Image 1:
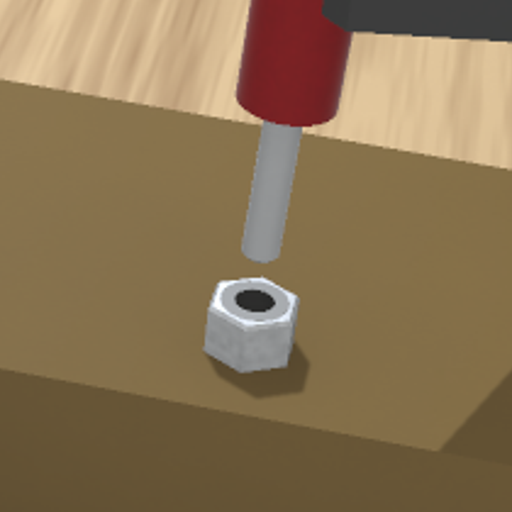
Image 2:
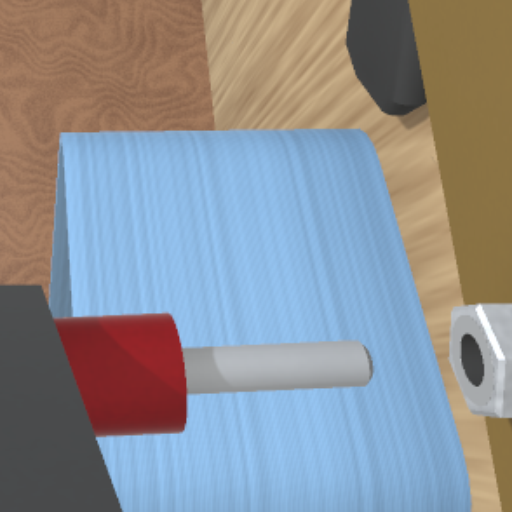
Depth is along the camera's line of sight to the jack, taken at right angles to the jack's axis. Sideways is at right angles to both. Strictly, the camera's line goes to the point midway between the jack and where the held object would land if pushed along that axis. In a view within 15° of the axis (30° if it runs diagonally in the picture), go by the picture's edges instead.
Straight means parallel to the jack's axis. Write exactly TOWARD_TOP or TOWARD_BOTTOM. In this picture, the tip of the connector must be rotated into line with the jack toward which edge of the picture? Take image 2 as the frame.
TOWARD_BOTTOM
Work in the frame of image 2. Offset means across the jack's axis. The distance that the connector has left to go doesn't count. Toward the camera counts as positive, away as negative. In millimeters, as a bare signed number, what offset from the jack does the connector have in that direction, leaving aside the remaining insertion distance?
-4
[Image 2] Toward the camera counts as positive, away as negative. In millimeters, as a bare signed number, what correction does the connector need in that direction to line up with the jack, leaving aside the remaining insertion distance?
4
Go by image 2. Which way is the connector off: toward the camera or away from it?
Away from the camera, 4 mm.
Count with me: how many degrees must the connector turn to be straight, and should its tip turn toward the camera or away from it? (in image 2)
2 degrees, toward the camera.
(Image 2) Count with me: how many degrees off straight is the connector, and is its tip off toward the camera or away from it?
2 degrees, away from the camera.
